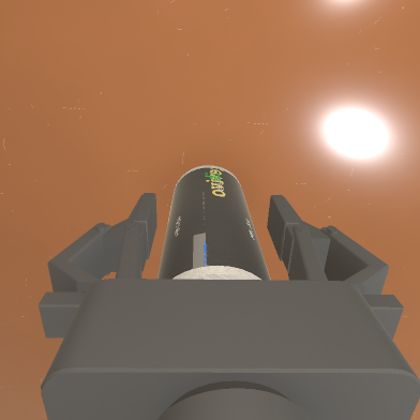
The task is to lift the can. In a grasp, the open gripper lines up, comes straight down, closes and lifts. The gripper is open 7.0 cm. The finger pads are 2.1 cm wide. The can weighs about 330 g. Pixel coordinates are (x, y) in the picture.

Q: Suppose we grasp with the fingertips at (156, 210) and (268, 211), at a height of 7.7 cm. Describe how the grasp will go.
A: It slips out as the fingers close.
